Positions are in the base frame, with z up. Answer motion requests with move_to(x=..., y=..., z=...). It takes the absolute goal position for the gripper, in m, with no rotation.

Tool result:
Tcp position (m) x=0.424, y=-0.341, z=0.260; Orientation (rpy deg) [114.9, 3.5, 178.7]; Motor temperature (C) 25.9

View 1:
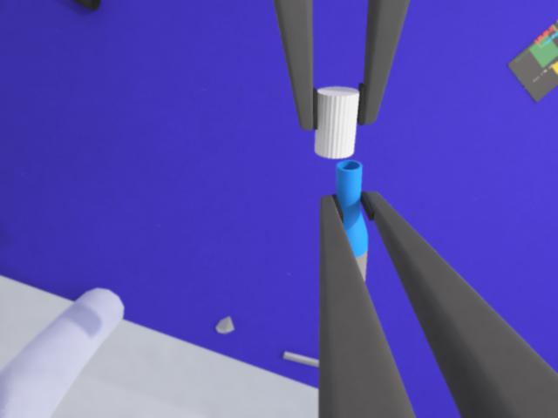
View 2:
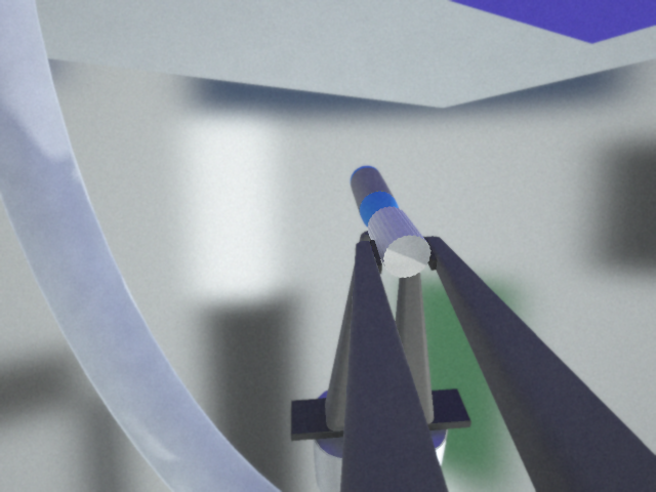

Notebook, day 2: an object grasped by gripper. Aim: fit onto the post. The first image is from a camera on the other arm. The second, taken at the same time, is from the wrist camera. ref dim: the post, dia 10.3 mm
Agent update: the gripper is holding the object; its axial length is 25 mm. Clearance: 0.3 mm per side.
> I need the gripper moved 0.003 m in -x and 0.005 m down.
move_to(x=0.421, y=-0.341, z=0.255)
